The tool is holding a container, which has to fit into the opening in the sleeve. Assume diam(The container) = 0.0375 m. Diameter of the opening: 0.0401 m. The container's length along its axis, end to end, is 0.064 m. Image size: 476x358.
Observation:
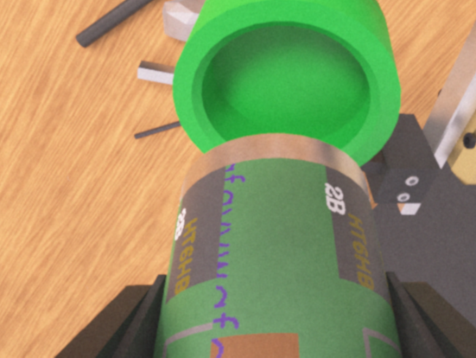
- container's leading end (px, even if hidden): (274, 191)
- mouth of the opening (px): (283, 108)
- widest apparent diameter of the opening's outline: 171 px
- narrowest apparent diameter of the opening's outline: 138 px
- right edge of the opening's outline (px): (369, 118)
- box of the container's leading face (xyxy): [193, 134, 355, 235]
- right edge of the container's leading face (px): (353, 194)
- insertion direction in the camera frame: [0.10, -0.68, 0.72]
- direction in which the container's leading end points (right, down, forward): [0.00, -0.73, 0.68]
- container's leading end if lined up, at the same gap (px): (276, 173)
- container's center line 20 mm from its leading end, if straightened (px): (264, 277)
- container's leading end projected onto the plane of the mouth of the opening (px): (281, 126)
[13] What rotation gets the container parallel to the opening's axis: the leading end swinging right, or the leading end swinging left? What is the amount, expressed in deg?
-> 6 deg right
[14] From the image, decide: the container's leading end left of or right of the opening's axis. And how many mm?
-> 0.1 mm left
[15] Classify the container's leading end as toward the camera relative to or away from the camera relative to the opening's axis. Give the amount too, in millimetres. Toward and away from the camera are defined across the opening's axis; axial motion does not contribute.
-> 5.3 mm away
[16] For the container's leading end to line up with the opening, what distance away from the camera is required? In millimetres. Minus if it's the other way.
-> -5.3
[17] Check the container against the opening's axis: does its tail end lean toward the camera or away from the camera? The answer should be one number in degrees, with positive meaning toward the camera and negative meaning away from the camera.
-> -3
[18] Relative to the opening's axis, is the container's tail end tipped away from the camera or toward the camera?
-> away
